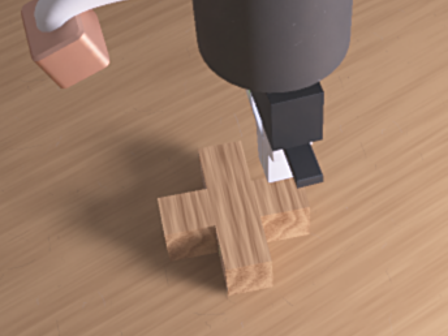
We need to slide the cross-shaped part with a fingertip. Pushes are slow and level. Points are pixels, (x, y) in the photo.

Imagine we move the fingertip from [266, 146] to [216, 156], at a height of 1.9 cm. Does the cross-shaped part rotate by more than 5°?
Yes.
